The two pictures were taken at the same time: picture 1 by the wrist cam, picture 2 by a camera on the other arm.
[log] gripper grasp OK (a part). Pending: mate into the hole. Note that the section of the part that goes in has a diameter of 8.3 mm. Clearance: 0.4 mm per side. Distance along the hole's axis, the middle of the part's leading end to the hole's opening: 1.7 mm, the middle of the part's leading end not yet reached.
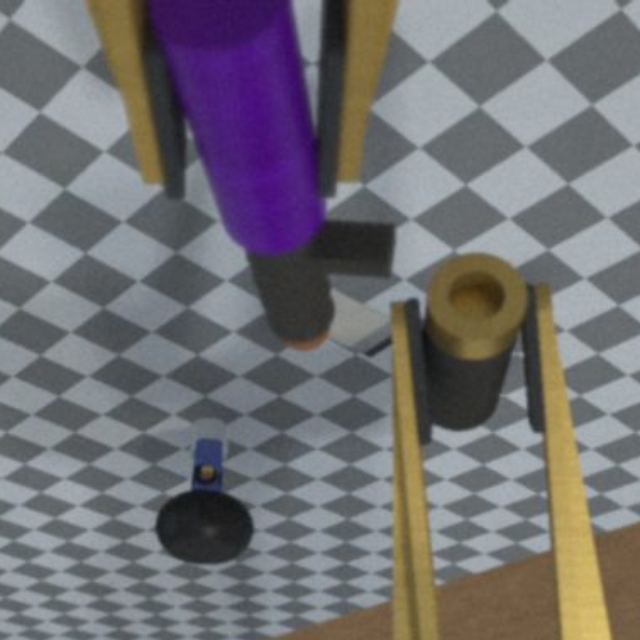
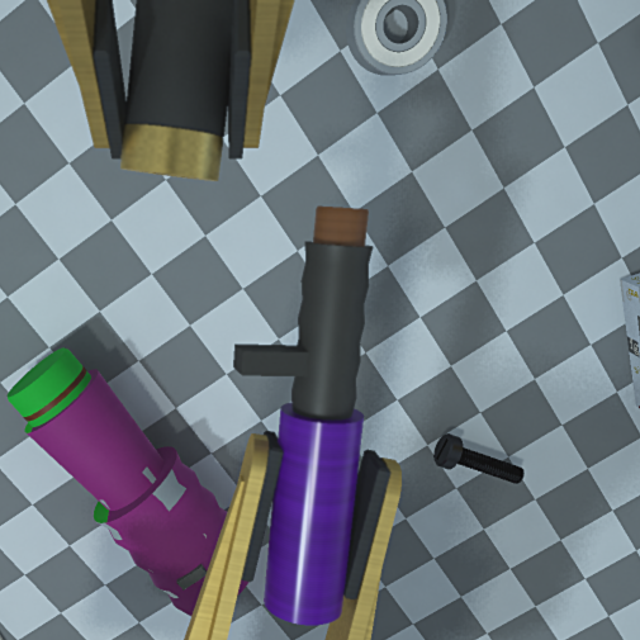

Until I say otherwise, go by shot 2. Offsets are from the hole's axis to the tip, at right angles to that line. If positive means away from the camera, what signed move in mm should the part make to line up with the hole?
+3.1 mm
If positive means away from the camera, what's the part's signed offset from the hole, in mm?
-3.1 mm
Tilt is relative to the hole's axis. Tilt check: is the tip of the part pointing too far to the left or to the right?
left
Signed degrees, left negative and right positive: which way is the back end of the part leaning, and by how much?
+4°
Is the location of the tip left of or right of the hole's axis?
right
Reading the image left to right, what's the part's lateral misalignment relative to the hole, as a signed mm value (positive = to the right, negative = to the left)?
+28.4 mm
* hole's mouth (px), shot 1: [476, 295]
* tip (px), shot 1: [304, 329]
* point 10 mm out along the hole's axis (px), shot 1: [483, 262]
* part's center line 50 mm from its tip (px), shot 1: [252, 126]
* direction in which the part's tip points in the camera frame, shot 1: [0.14, 0.31, 0.94]
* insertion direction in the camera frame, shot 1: [0.08, 0.31, 0.95]
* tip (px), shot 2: [342, 207]
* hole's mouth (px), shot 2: [169, 175]
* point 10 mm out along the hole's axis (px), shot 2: [162, 236]
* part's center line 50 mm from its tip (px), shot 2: [313, 500]
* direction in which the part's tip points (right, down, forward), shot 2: [0.06, -0.97, -0.23]
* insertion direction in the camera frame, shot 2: [0.12, -0.97, -0.23]
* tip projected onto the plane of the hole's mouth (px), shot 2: [344, 196]
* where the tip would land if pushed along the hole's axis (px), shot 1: [305, 334]
